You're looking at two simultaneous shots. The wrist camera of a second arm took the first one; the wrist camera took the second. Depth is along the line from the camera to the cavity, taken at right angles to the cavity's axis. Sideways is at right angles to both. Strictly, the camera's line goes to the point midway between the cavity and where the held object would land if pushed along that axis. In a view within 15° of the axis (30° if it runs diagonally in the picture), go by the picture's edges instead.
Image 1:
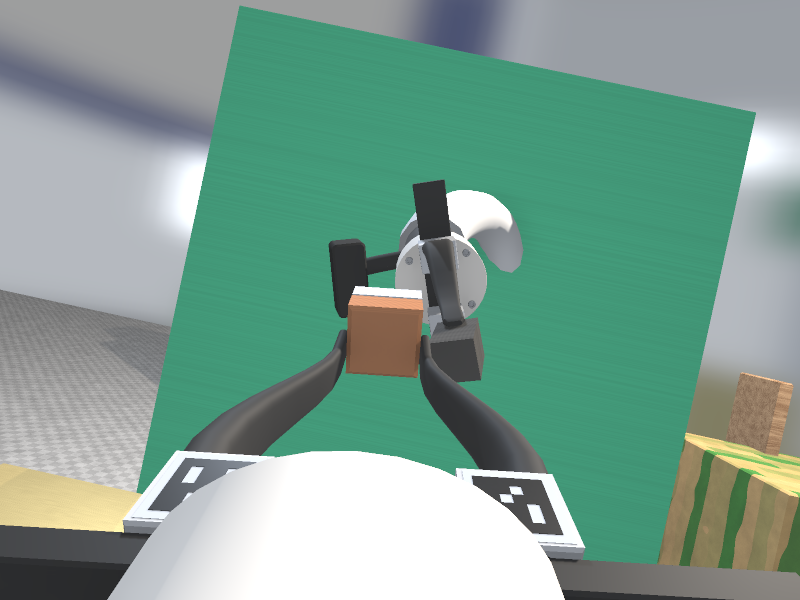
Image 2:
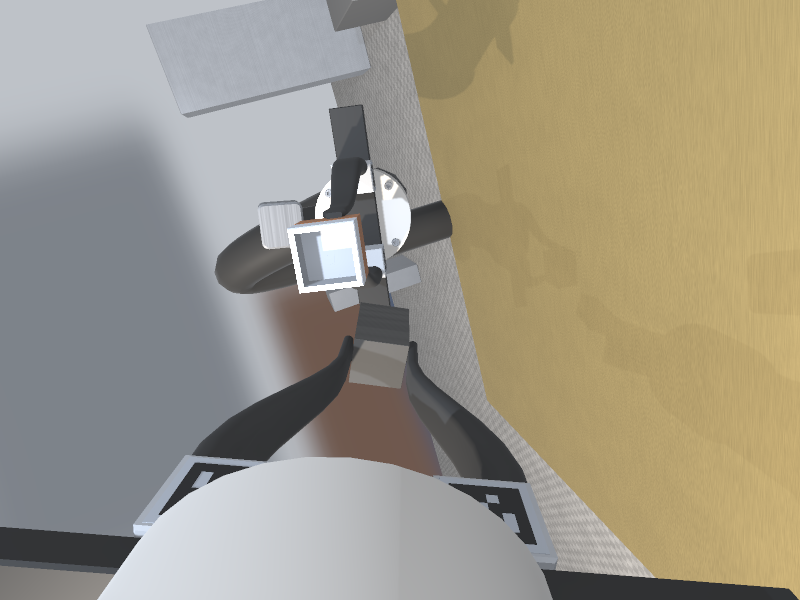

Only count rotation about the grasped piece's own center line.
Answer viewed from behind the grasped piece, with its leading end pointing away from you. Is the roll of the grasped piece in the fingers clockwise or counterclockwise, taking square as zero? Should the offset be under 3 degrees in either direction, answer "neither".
clockwise
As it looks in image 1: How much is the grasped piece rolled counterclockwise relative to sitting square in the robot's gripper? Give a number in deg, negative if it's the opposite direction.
4
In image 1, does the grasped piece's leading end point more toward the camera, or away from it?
toward
